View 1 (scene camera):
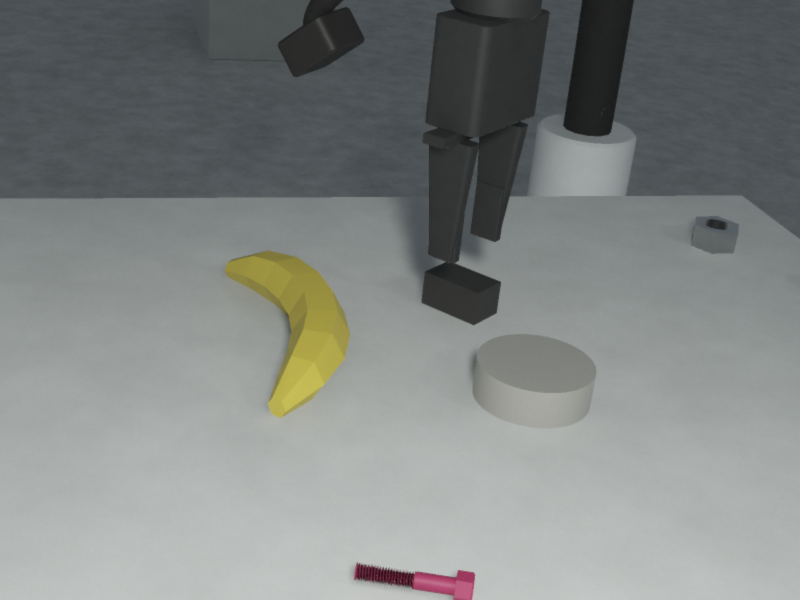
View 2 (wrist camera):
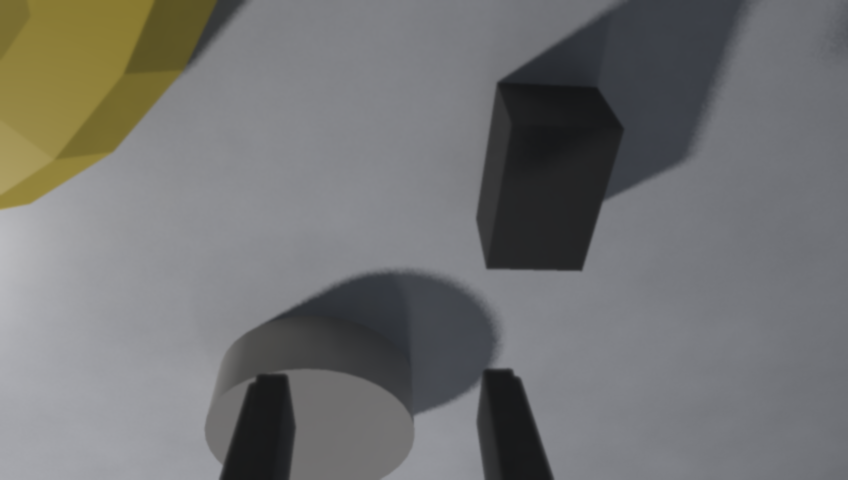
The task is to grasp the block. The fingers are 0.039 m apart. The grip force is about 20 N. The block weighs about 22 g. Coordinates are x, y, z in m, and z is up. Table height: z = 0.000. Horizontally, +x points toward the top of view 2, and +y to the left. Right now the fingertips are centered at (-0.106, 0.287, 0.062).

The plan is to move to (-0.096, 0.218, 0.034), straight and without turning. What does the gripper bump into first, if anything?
Nothing

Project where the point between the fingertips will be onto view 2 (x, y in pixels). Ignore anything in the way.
(673, 264)
